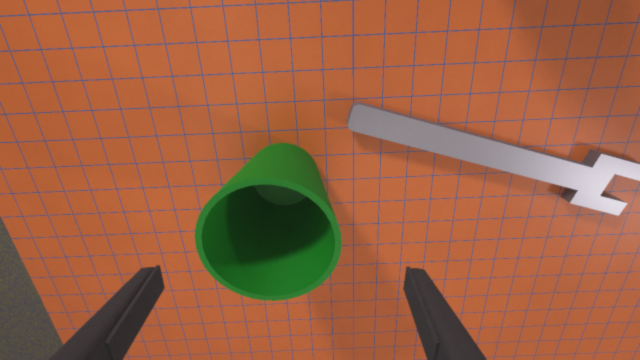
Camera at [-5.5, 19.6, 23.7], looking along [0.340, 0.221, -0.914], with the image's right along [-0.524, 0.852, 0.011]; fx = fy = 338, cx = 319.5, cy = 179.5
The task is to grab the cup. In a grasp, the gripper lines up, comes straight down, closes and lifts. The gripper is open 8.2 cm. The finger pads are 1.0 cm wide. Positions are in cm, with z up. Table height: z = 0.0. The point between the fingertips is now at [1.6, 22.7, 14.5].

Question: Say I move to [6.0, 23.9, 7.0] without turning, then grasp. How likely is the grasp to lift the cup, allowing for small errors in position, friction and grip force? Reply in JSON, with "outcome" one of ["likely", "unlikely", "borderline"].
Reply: {"outcome": "likely"}
